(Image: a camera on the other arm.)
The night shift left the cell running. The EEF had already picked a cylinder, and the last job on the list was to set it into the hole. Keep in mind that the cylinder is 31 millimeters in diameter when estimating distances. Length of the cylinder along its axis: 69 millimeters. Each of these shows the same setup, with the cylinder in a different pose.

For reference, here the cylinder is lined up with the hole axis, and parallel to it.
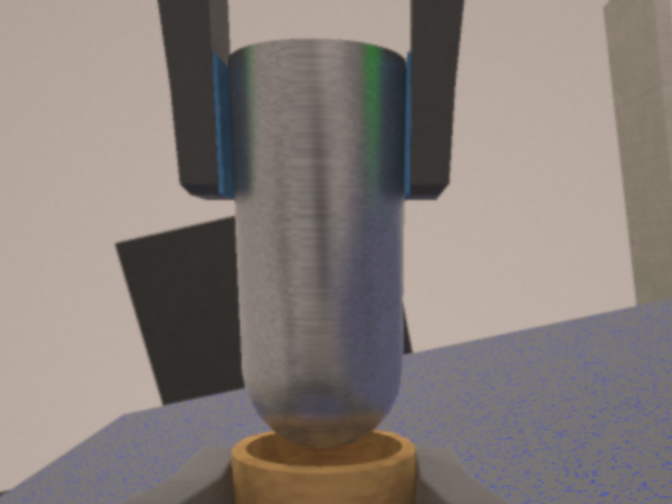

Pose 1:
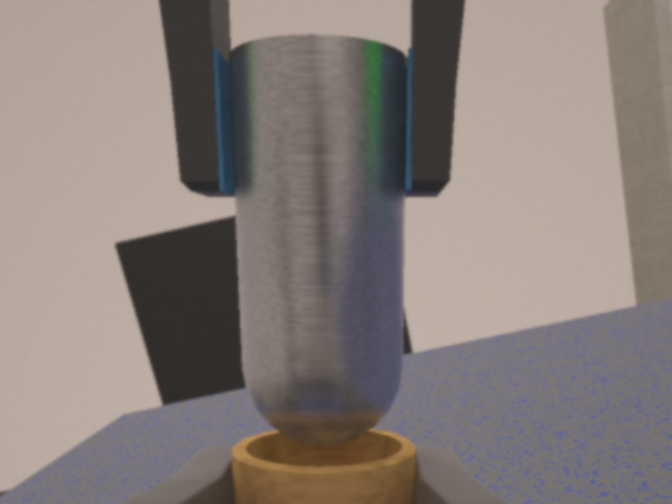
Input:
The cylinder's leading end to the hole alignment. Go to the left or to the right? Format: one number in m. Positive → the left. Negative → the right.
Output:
0.000

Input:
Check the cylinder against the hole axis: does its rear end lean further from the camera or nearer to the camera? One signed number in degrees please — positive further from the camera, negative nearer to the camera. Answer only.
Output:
0

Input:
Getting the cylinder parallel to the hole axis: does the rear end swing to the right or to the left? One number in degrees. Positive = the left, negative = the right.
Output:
0
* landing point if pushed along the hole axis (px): [324, 445]

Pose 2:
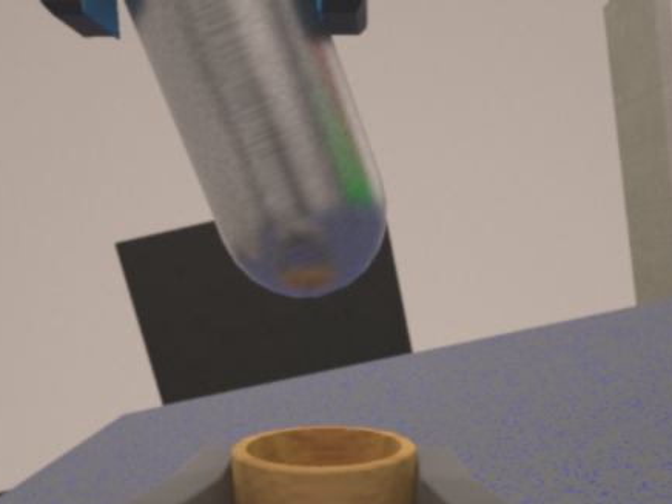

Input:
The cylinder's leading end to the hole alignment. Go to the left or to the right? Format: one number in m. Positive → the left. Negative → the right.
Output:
0.002

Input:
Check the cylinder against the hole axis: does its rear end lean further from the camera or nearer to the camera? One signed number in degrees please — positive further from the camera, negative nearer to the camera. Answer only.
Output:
1

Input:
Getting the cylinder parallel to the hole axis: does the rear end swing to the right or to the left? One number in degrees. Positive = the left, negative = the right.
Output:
-21
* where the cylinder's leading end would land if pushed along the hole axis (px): [335, 447]

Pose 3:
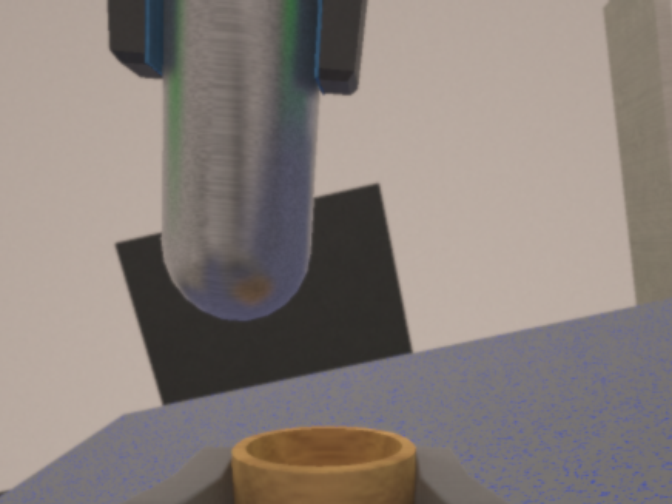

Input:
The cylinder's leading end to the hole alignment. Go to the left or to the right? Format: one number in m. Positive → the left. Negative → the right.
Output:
-0.018

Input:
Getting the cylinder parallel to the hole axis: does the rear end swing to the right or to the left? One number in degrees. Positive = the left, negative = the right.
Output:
5
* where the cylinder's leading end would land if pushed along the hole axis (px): [239, 424]

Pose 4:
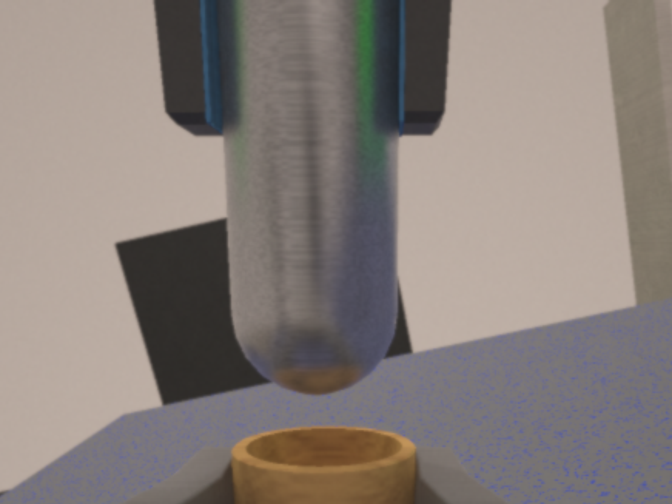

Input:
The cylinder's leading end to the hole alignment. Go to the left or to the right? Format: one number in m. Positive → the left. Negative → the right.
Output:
-0.001

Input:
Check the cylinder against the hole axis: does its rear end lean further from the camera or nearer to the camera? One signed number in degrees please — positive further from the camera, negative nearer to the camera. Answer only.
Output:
0

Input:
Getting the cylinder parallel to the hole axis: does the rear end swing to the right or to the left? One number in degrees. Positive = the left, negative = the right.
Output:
0
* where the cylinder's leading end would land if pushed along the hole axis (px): [317, 447]

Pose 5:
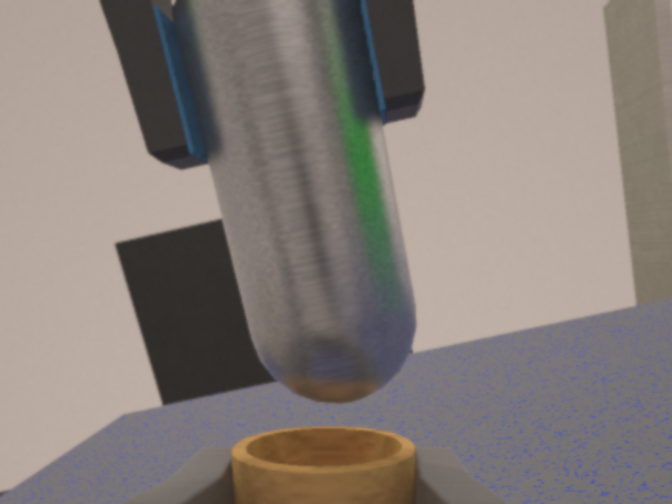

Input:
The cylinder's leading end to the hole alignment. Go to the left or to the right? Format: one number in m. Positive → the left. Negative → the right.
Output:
0.005

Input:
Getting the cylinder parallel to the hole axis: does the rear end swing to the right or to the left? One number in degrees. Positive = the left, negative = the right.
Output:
-12
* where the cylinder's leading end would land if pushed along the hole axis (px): [351, 450]

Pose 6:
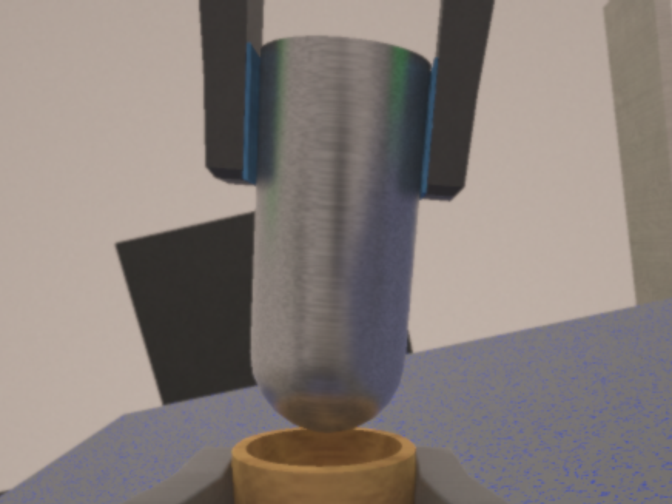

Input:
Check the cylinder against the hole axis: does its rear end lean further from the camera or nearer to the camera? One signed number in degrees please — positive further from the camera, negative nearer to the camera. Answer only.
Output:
-1

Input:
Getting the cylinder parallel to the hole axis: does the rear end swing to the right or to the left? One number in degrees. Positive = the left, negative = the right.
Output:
4
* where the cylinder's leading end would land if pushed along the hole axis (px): [324, 438]

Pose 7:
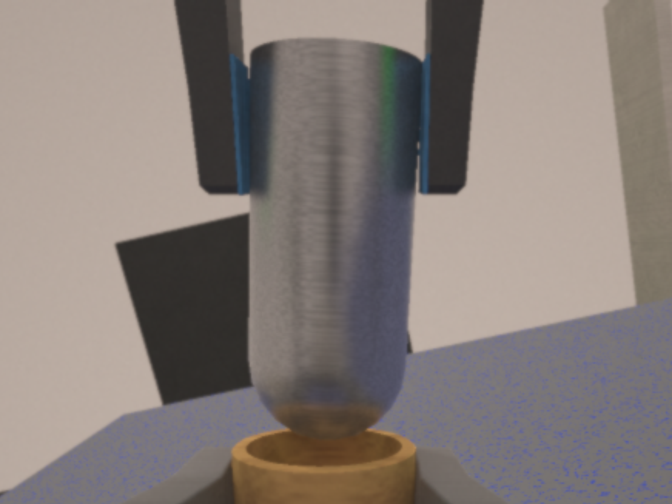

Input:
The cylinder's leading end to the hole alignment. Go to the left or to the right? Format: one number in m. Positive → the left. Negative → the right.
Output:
0.000

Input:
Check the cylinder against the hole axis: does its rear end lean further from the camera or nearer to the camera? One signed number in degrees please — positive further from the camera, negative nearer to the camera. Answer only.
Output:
0

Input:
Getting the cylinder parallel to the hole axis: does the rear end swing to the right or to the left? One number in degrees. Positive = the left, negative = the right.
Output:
3
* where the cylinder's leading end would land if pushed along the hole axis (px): [326, 441]
